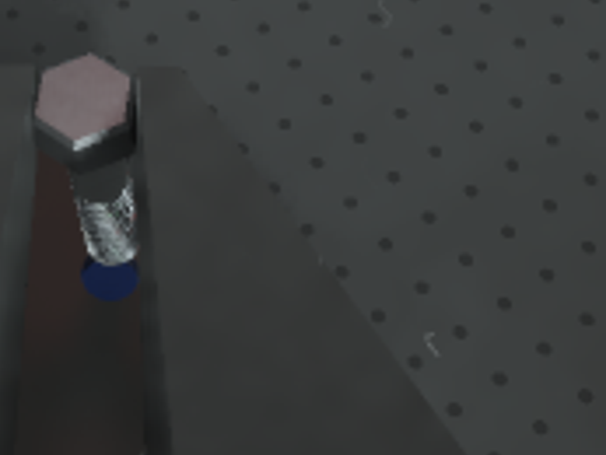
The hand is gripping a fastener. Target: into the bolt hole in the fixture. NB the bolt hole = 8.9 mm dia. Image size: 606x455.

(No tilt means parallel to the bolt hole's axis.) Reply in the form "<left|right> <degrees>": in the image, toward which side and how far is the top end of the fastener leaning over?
left 6
